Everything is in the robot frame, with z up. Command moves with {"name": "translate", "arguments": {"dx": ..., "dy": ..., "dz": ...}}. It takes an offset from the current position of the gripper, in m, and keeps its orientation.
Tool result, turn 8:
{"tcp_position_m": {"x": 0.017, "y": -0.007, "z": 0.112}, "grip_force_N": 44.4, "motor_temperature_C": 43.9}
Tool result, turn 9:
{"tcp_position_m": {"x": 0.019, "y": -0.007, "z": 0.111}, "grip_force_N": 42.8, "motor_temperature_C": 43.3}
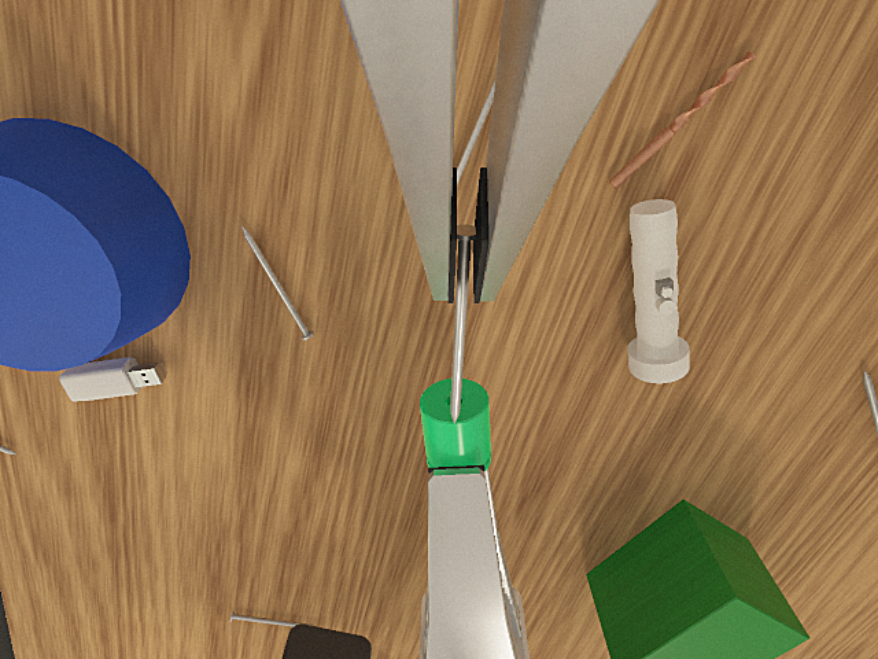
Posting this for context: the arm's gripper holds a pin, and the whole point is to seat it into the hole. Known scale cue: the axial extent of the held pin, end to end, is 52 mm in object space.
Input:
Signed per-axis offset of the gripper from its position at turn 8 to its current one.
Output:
{"x": 0.002, "y": 0.000, "z": -0.001}

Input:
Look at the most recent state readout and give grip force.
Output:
42.8 N
